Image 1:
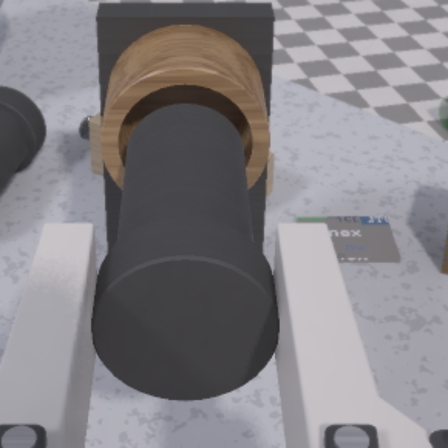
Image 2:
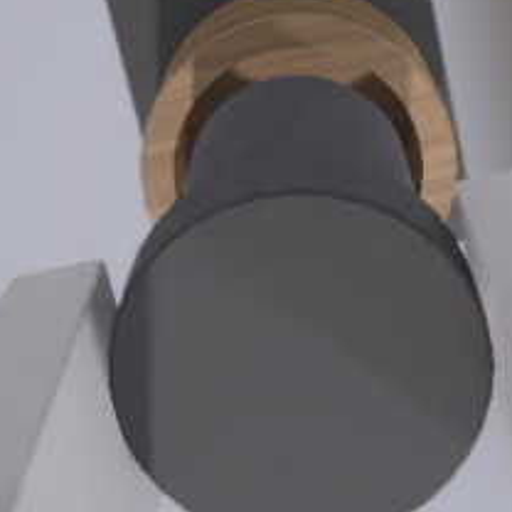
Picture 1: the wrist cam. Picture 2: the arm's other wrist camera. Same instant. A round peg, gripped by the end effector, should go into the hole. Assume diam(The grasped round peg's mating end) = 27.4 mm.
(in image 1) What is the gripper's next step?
It's lined up and straight, so push it straight in.
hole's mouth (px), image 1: [185, 144]
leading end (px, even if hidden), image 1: [185, 150]
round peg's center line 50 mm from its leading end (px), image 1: [185, 287]
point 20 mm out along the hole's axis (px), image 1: [185, 190]
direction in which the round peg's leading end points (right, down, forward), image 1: [0.00, -0.47, 0.88]
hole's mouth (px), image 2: [298, 171]
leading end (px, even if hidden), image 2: [298, 178]
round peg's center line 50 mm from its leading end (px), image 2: [300, 322]
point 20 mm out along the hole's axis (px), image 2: [298, 218]
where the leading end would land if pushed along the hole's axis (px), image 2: [298, 171]
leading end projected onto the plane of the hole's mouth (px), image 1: [185, 144]
